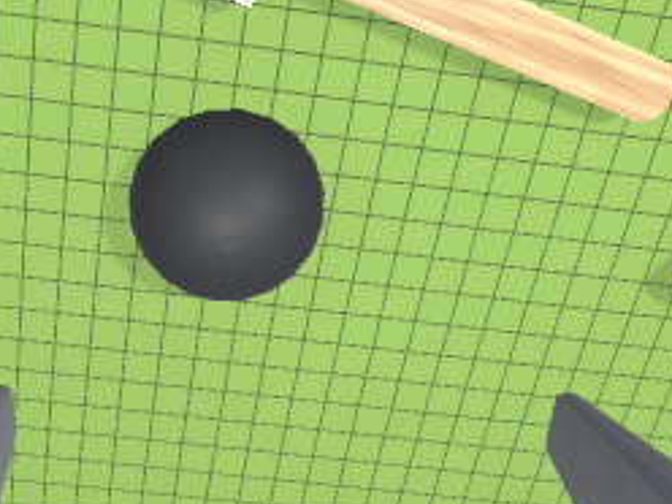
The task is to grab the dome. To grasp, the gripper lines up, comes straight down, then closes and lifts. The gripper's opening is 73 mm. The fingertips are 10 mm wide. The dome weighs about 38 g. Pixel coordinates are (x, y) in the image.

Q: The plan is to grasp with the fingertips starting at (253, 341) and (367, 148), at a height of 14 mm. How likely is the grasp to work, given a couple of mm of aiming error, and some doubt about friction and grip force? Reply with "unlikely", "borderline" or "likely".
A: unlikely
